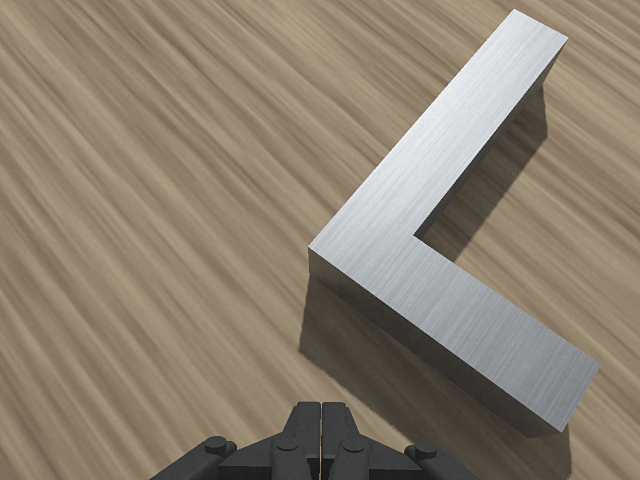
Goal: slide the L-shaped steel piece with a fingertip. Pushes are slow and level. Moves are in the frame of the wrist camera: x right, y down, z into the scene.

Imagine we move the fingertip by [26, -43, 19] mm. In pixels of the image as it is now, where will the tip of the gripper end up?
[411, 276]

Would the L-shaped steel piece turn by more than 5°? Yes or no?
No

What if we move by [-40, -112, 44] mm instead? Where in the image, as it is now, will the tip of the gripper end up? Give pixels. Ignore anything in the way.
[200, 66]
